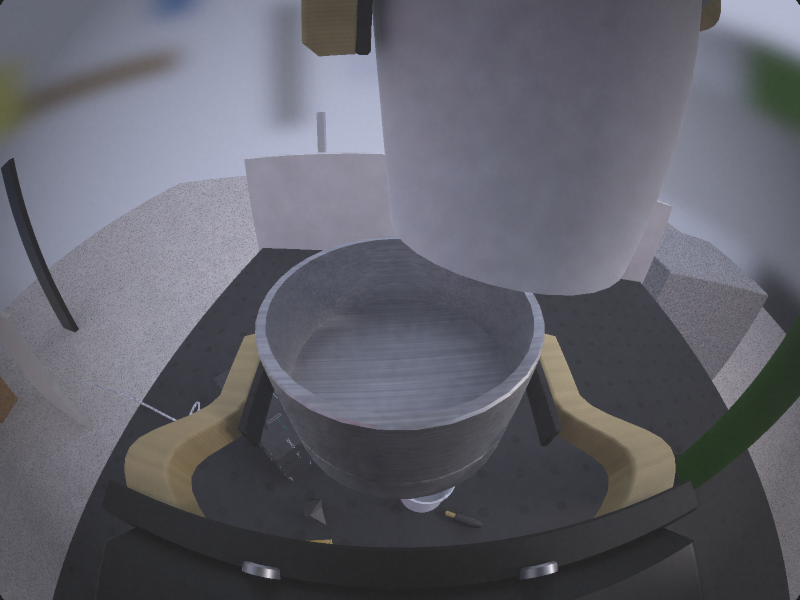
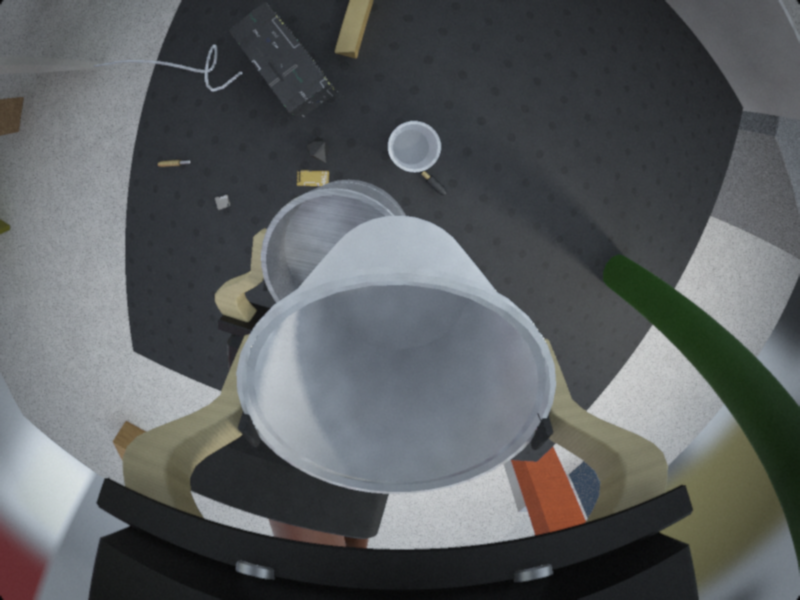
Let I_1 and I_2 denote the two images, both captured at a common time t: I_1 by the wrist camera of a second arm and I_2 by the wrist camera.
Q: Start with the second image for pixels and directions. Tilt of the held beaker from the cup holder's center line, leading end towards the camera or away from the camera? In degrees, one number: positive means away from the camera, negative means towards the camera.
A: -2
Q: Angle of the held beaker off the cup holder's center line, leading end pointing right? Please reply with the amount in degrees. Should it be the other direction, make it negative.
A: 0
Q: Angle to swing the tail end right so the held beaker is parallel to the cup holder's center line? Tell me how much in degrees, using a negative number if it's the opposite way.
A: 0
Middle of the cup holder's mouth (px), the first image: x=399, y=297
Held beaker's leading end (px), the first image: x=512, y=221
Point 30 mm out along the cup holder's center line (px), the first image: x=398, y=130
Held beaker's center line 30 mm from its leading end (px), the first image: x=533, y=58
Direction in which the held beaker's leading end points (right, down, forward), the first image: [0.00, 0.78, 0.62]
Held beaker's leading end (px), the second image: x=397, y=290
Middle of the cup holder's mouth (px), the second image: x=334, y=269
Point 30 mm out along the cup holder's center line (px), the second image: x=312, y=312
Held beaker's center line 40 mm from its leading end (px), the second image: x=396, y=385
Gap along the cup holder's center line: 13.7 mm
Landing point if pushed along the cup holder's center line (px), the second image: x=397, y=272
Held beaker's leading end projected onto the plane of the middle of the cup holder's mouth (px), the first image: x=500, y=282
